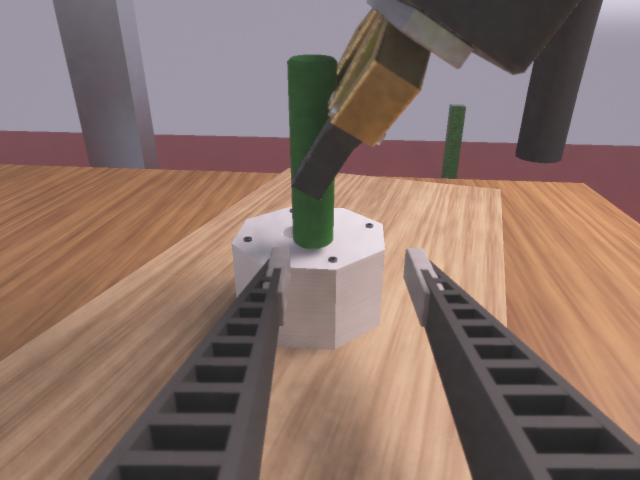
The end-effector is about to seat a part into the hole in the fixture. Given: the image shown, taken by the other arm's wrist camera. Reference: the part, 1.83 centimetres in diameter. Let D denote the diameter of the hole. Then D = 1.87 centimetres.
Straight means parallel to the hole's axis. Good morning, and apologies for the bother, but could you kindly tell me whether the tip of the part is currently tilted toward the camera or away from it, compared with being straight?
Away

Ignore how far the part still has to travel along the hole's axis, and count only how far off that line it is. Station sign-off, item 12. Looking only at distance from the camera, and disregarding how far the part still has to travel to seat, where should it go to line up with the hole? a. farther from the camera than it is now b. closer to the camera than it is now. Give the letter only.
a

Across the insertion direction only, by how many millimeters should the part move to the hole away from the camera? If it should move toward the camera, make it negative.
+20 mm

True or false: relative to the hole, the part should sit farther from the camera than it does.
True

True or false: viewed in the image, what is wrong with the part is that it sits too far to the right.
True
